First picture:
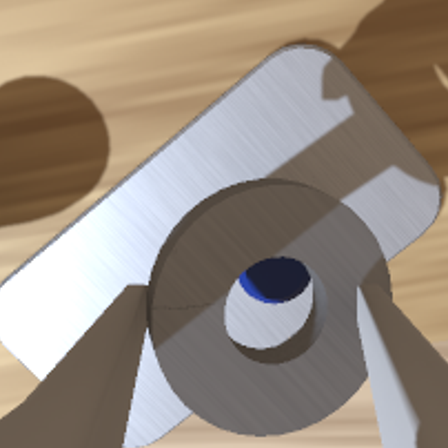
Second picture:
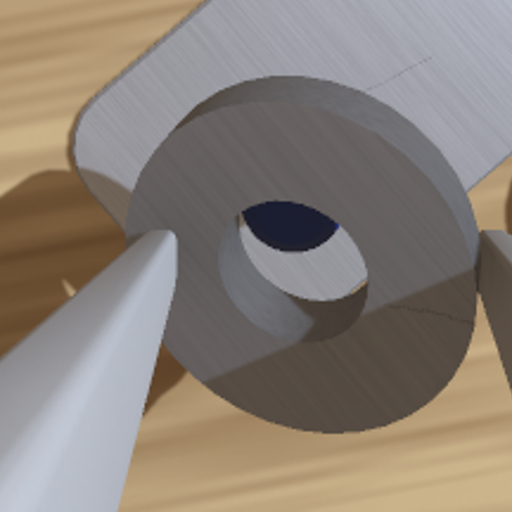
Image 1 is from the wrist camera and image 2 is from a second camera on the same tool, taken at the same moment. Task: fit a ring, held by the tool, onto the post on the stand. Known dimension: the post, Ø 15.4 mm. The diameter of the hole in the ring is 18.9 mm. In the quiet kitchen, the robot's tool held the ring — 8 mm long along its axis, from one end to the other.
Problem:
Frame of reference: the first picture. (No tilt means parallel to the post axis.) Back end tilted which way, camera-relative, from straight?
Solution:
Toward the camera.
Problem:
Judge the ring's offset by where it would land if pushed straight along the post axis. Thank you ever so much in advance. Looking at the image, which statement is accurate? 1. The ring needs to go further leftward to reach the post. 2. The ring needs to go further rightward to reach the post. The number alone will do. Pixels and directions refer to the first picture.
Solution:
2
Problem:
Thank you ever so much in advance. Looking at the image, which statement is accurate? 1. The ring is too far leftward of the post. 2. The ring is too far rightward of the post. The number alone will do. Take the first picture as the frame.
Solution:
1
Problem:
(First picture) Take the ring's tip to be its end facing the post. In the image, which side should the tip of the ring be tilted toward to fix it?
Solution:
Right
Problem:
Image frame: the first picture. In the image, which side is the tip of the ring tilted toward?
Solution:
Left
